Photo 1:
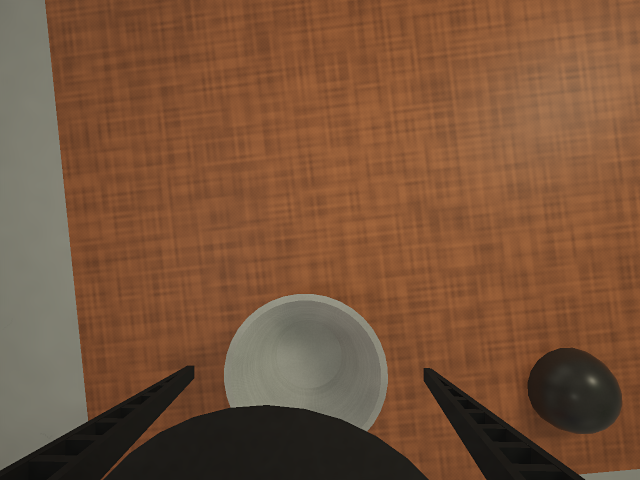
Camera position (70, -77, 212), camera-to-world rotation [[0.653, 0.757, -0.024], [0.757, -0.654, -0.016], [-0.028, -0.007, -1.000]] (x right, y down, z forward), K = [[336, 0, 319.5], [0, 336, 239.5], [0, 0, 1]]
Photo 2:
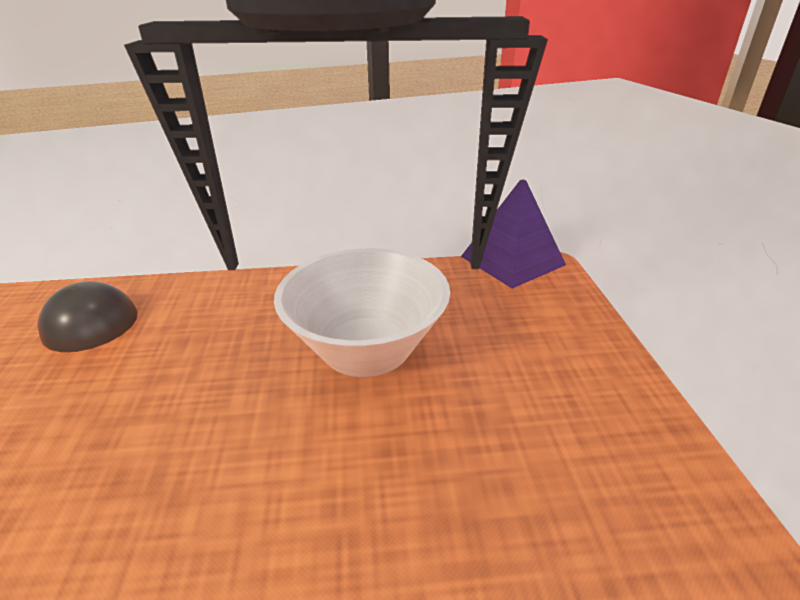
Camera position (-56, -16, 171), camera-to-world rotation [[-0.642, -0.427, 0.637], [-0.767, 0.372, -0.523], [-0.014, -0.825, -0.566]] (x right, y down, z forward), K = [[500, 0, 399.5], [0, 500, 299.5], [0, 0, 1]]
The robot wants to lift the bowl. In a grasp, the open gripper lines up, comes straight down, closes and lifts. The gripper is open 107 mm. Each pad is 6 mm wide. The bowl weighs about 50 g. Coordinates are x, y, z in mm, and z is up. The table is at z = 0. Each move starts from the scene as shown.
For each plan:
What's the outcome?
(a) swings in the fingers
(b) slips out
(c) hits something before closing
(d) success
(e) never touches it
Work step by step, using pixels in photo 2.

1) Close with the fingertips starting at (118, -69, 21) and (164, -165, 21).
Open fingertips: (245, 366) and (359, 257)
Their height above the table: 21 mm
Way in: clear.
The fingers overlap it by 15 mm from their tips.
They meet a corner or a slope.
That's too steep for friction to hold.
Answer: b

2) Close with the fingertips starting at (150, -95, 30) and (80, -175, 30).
Open fingertips: (261, 298) and (474, 297)
Their height above the table: 30 mm
Way in: clear.
The fingers overlap it by 6 mm from their tips.
Width at the pads: 84 mm
Once gripped, the pads press on it head-on.
Weight: about 50 g
Center of mass: (364, 321), 2 mm horizontally from the middle of where it's gripped
The pads can hold that.
Answer: d

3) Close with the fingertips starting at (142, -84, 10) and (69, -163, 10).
Open fingertips: (257, 345) and (469, 350)
Their height above the table: 10 mm
Way in: clear.
The fingers overlap it by 26 mm from their tips.
Width at the pads: 82 mm
Once gripped, the pads press on it about 10° from head-on.
Weight: about 50 g
Center of mass: (364, 321), 13 mm horizontally from the middle of where it's gripped
The pads can hold that.
Answer: d

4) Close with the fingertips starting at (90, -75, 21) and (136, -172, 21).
Open fingertips: (290, 393) and (397, 271)
Their height above the table: 21 mm
Way in: clear.
The fingers overlap it by 15 mm from their tips.
Width at the pads: 83 mm
Once gripped, the pads press on it head-on.
Weight: about 50 g
Center of mass: (364, 321), 2 mm horizontally from the middle of where it's gripped
The pads can hold that.
Answer: d

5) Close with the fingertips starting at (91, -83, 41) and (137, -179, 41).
Open fingertips: (298, 347) and (405, 235)
Their height above the table: 41 mm
Way in: clear.
Between the pads: nothing. They close 5 mm short of it.
Answer: e
